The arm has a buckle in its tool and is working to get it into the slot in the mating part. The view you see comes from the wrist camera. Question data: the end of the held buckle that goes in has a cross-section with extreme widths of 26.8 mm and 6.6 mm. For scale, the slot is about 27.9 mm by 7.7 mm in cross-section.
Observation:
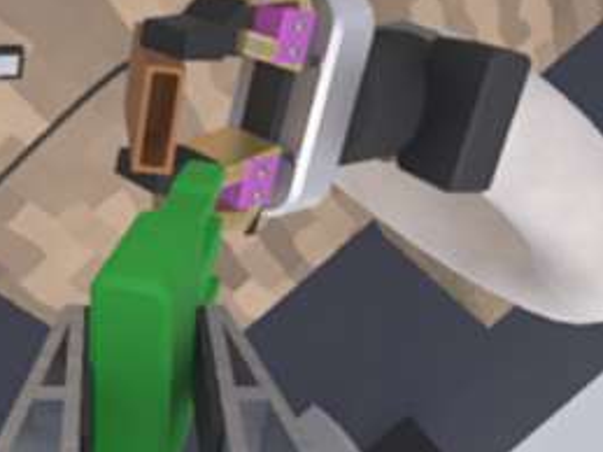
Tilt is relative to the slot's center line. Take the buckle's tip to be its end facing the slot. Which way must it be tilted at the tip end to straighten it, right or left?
left

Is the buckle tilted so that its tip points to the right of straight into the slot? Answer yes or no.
yes

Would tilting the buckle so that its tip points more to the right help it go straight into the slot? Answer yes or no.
no

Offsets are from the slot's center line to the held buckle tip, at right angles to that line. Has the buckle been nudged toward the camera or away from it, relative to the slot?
Toward it

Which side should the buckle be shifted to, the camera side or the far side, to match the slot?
The far side, 4 mm.

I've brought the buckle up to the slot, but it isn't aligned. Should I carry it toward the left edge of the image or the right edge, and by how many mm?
The left edge, 3 mm

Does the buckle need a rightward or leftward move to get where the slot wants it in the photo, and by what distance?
Leftward, 3 mm

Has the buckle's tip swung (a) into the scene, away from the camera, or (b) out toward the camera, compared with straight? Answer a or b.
a

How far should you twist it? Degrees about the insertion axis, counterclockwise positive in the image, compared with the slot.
-7
